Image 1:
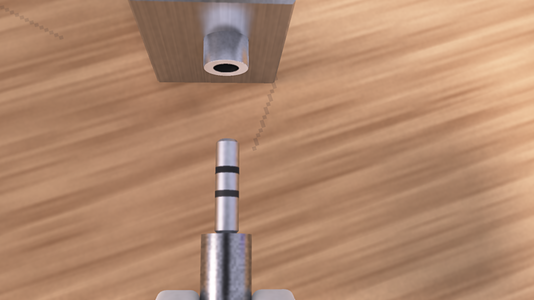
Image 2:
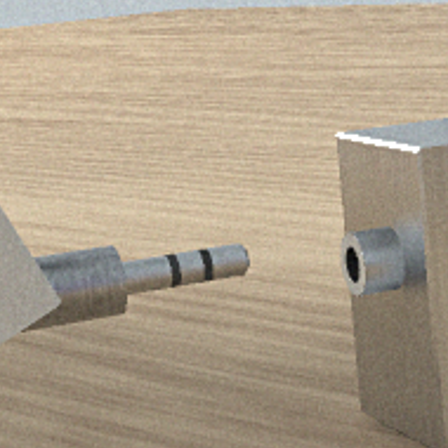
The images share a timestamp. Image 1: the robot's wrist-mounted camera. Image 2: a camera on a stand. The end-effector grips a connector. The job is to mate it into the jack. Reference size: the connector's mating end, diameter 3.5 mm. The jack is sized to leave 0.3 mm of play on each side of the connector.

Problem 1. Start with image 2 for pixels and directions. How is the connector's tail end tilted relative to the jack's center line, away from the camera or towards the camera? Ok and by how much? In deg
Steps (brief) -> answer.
Tip at (245, 258)
10 mm back along its center line: (154, 273)
If it were straight, that would be at (154, 273)
The difference has a component of 0.4 px away from the camera
At about 2.67 px/mm, that's 0.4 / 2.67 = 0.1 mm
Its tail end leans asin(0.1 / 10) = 1° that way, so its tip points towards the camera
Final answer: Away, 1°
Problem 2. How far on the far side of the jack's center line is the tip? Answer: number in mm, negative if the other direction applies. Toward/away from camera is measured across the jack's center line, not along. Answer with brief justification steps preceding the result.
Image 2: tip at (245, 258), jack at (353, 264)
Image 1: tip at (227, 140), jack at (226, 68)
Let g be the gap along the axis, d the offset away from image 2's camera, and s the offset downward in image 2
s ≈ -2.6 mm
In image 2 it looks 11.2 mm out along the axis: 0.93 g + 0.37 d = 11.2
In image 1 it looks 0.2 mm across the axis (right is positive): -0.98 d + 0.2 s = 0.2
Solving: g = 12.3 mm, d = -0.7 mm
Final answer: -0.7
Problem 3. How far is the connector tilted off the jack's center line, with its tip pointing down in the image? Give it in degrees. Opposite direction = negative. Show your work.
Tip at (245, 258)
10 mm back along its center line: (154, 273)
If it were straight, that would be at (154, 273)
The difference has a component of 0.1 px up in the image
At about 9.52 px/mm, that's 0.1 / 9.52 = 0.0 mm
Its tail end leans asin(0.0 / 10) = 0° that way
Final answer: 0
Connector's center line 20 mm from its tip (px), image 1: (226, 277)
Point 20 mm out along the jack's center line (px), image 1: (226, 193)
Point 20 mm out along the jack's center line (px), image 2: (178, 294)
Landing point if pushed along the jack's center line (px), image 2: (351, 240)
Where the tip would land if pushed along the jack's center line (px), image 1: (227, 61)
